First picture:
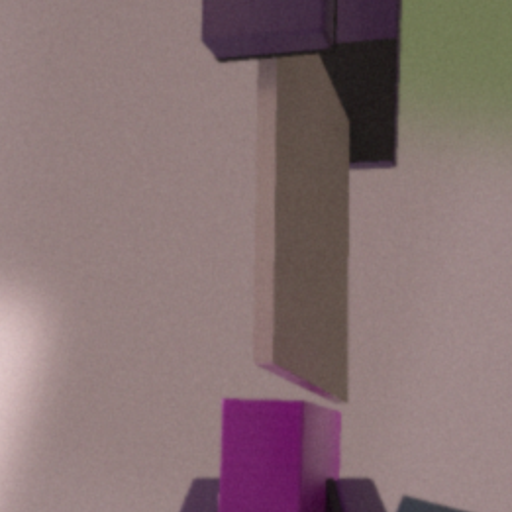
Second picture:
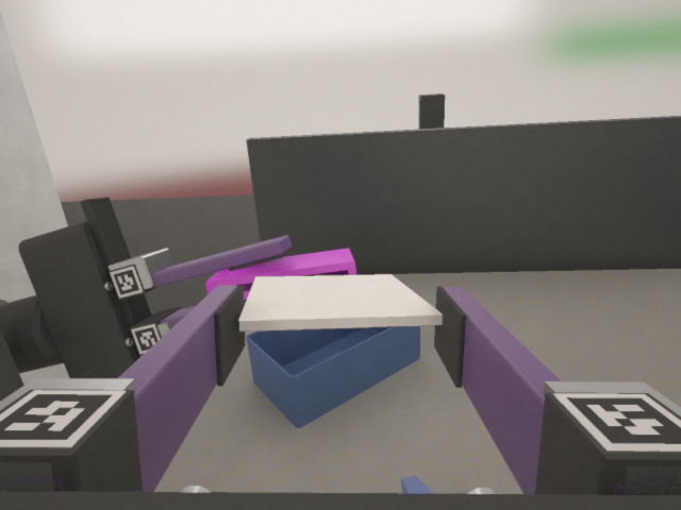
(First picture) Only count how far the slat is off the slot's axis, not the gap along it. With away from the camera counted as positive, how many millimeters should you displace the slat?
-20.8 mm

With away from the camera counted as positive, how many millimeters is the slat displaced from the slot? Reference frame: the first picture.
20.8 mm

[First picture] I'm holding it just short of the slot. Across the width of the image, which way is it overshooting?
To the right.

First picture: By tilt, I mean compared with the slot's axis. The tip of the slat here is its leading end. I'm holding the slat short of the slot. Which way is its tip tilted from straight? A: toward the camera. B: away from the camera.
A

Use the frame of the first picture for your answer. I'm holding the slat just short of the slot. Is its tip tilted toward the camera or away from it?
Toward the camera.

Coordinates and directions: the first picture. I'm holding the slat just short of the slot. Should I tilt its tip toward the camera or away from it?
Away from the camera.
